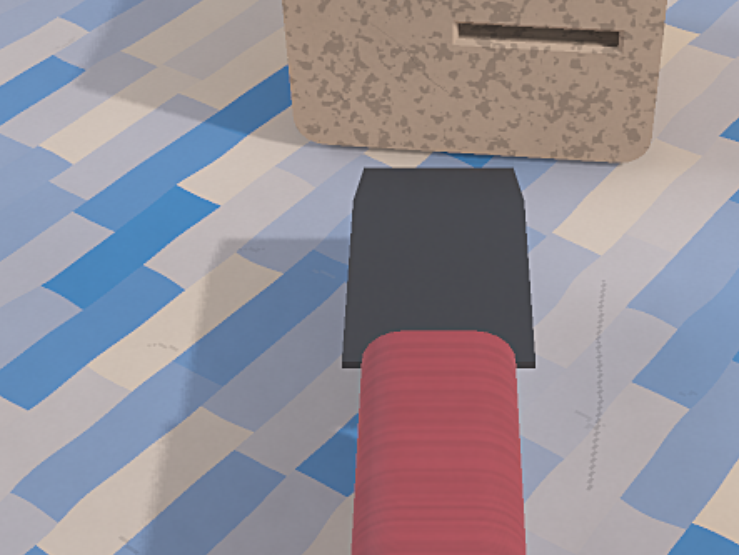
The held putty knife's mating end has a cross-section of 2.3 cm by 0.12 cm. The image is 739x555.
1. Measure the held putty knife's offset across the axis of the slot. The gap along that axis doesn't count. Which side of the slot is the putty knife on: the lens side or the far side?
the far side
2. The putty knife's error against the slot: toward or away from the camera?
Away
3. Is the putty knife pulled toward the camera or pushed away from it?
pushed
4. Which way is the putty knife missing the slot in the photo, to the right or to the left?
It's missing it to the left.
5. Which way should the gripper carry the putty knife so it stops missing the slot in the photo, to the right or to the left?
It should carry it to the right.
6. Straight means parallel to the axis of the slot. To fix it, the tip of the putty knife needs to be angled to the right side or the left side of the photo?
It needs to be angled to the right side.
